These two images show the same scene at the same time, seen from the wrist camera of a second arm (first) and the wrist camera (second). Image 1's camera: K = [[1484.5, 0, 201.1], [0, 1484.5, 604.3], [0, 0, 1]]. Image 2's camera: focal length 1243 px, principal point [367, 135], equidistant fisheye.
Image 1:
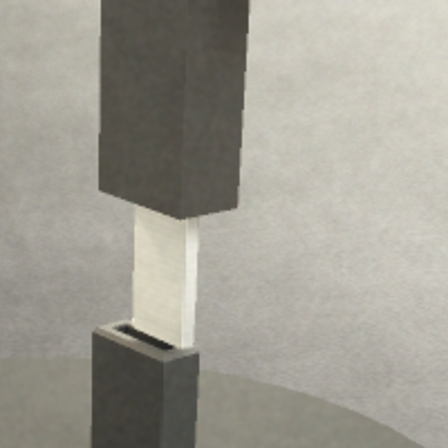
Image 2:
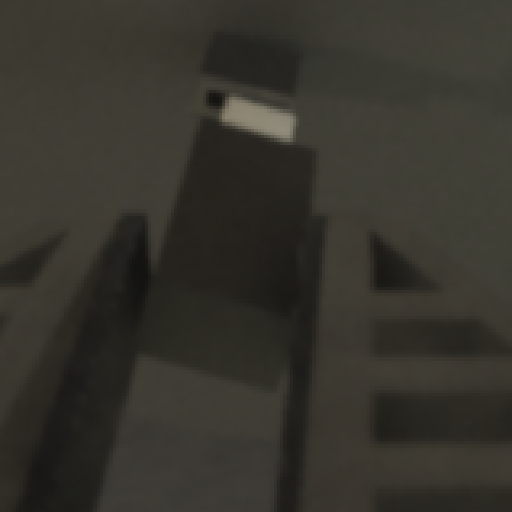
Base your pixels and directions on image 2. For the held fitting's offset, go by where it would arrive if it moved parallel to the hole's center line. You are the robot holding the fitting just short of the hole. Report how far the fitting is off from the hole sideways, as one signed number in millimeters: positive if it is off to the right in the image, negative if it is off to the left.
+1.8 mm

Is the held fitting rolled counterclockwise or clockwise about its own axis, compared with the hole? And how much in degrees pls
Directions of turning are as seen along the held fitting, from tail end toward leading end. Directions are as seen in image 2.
clockwise, 1.7°

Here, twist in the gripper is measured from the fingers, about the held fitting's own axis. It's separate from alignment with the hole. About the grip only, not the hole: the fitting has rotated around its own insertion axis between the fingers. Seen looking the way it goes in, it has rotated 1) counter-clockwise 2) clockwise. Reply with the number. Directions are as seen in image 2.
2

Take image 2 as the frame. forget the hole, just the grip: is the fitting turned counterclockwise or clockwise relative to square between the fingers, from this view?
clockwise
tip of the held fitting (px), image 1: [162, 336]
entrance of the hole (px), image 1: [145, 336]
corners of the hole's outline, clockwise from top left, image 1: [112, 327], [126, 323], [179, 345], [164, 350]
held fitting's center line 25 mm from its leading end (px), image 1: [173, 31]
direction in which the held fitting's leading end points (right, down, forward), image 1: [-0.05, 0.86, 0.50]
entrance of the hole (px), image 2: [241, 107]
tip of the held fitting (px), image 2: [260, 111]
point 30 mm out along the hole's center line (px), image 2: [204, 261]
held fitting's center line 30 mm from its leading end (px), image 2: [228, 267]
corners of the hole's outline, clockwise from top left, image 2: [208, 90], [277, 109], [273, 124], [204, 105]
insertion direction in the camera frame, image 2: [0.00, -0.40, 0.92]
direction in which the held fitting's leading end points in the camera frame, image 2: [0.00, -0.40, 0.92]
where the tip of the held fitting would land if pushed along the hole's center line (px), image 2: [260, 109]
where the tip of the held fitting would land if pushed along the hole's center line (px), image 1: [162, 341]
